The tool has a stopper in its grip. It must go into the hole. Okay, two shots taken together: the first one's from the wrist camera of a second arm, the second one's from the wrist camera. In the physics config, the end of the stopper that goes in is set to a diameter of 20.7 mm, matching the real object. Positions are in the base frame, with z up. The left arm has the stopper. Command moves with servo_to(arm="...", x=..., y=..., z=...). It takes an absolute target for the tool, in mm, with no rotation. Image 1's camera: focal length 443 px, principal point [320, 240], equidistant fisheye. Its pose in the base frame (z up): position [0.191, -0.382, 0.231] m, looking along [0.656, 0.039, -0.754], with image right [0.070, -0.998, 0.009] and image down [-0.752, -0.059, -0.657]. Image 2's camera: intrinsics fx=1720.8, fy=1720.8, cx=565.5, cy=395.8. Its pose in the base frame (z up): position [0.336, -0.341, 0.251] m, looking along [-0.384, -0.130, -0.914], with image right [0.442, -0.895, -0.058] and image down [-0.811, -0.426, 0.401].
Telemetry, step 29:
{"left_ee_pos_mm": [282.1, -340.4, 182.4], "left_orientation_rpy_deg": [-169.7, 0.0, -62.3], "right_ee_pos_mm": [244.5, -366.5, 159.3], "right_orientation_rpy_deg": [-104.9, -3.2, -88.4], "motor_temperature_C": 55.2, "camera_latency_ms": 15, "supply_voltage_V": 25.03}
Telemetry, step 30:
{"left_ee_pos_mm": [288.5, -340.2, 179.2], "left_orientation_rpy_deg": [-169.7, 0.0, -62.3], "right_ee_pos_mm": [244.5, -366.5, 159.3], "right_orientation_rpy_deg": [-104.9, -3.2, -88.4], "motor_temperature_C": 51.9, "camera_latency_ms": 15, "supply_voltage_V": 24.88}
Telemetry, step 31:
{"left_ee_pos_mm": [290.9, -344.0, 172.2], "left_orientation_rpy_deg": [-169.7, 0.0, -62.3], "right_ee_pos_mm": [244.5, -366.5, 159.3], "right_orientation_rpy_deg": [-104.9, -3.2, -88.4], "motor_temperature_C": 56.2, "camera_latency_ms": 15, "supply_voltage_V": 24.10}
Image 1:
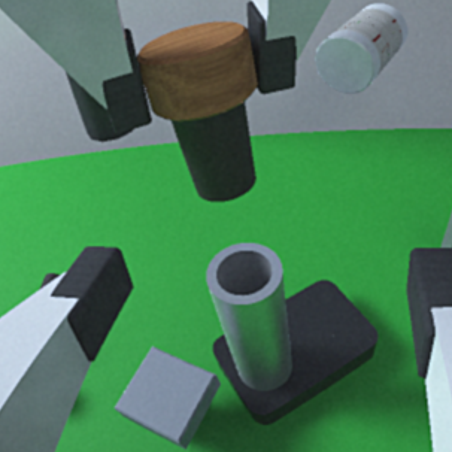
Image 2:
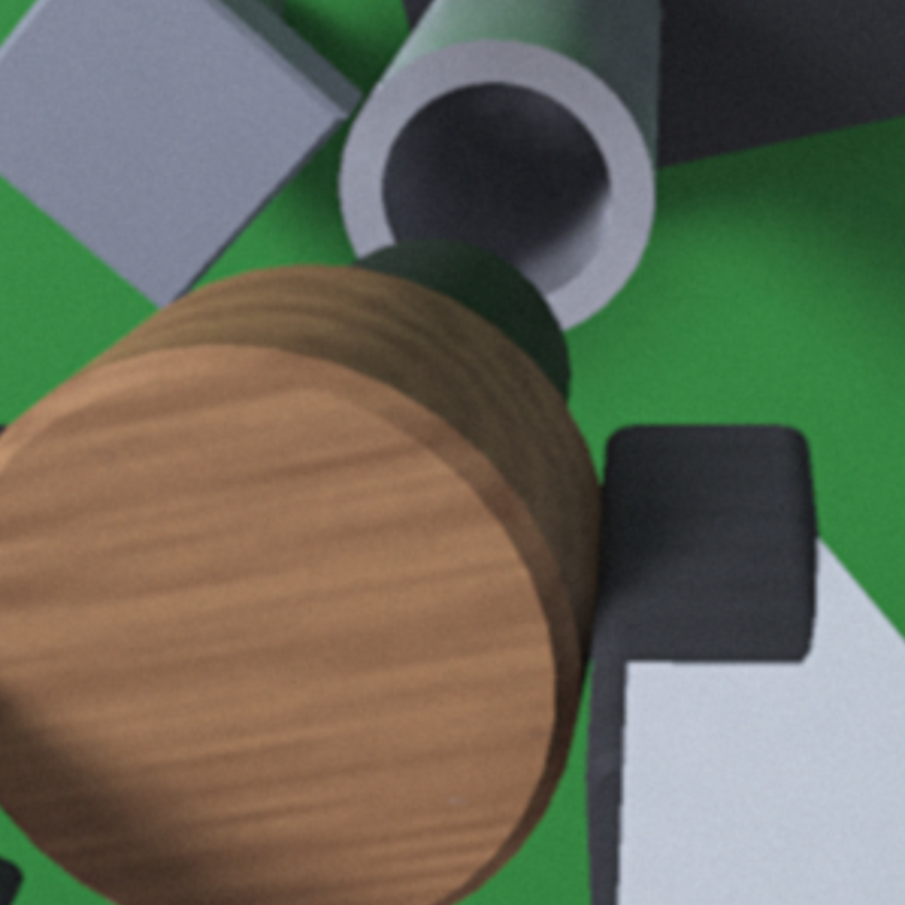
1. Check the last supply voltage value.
24.10 V
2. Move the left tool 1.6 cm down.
servo_to(arm="left", x=290.9, y=-344.0, z=156.2)
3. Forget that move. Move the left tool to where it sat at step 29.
servo_to(arm="left", x=282.1, y=-340.4, z=182.4)
